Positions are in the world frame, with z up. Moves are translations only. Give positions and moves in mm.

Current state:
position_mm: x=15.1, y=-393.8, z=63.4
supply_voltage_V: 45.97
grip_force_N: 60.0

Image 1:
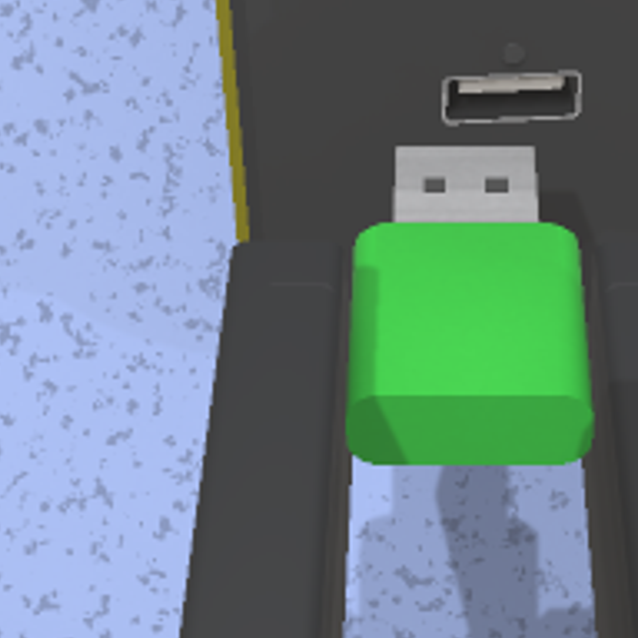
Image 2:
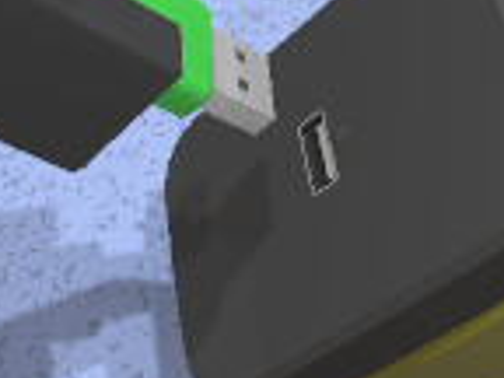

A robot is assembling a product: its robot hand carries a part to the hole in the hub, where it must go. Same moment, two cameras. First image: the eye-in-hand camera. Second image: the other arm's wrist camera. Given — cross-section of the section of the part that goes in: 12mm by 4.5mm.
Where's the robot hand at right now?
x=15.1, y=-393.8, z=63.4
